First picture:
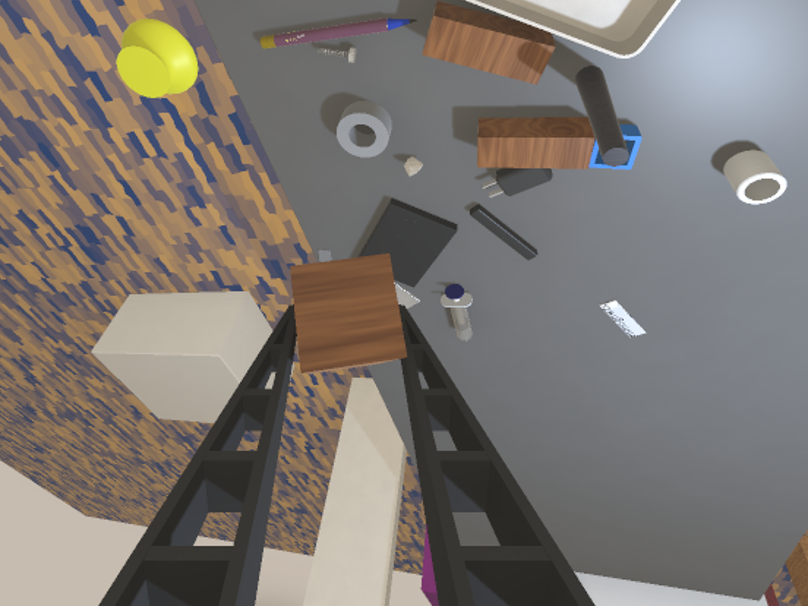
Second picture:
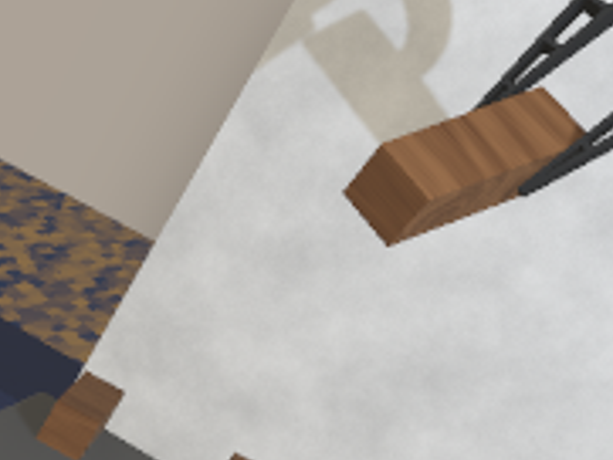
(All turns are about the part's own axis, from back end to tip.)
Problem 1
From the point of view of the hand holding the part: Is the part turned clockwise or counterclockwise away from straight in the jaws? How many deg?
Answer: counterclockwise, 8°
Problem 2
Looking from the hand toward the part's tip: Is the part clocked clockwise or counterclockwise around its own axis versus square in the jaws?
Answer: counterclockwise
